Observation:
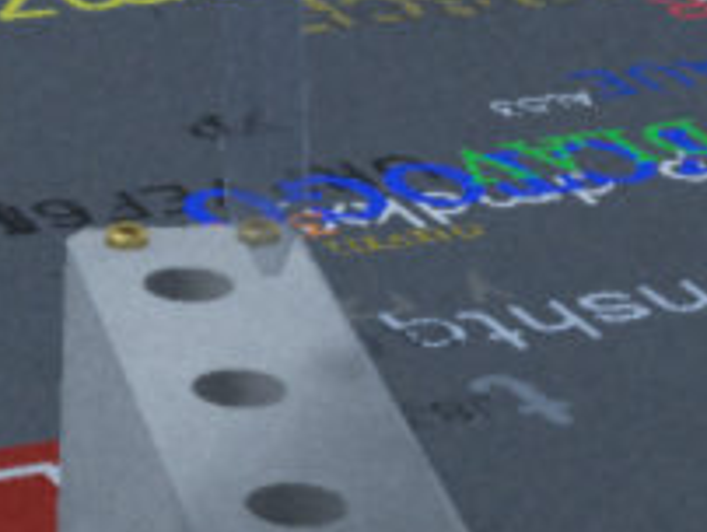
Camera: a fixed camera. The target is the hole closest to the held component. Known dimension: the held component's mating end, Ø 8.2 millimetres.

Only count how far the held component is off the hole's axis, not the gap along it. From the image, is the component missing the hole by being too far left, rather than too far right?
No

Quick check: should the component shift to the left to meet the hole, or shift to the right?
It should shift to the left.

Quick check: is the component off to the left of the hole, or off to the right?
It's off to the right.

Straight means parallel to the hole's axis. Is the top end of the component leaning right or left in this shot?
Left.

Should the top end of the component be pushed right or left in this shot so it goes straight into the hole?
Right.

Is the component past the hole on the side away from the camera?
Yes
